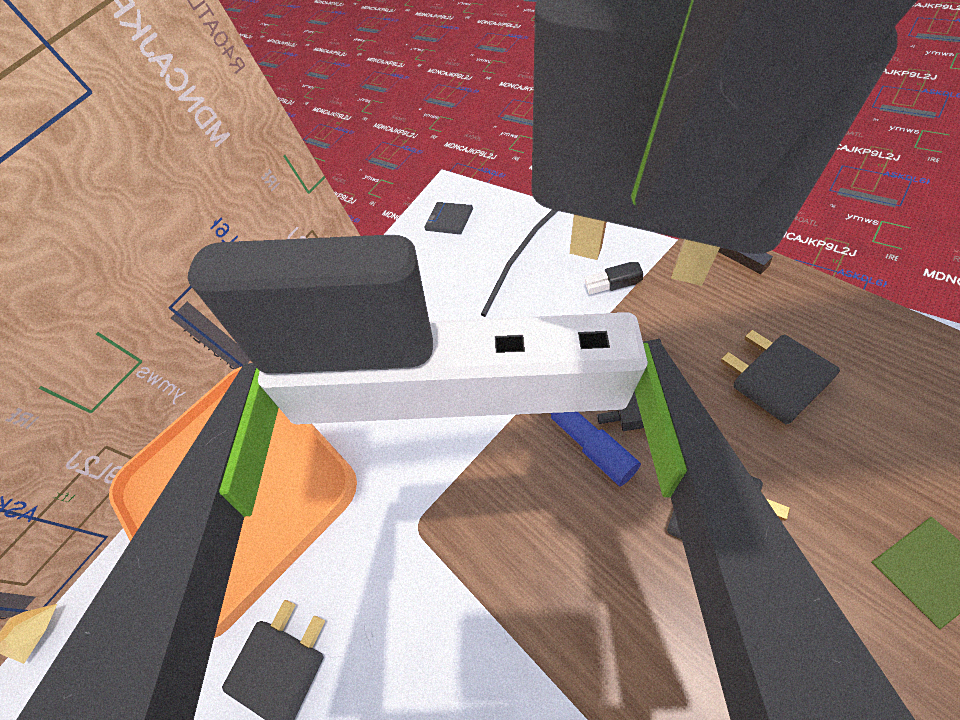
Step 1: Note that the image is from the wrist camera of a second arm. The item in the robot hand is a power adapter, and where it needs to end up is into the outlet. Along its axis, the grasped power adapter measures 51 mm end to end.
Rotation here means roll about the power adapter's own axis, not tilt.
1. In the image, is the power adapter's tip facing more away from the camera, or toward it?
away
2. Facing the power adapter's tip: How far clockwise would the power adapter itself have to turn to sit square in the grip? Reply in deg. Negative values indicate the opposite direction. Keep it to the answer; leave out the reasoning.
+24
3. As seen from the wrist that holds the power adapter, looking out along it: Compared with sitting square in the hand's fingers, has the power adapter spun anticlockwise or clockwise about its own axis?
clockwise
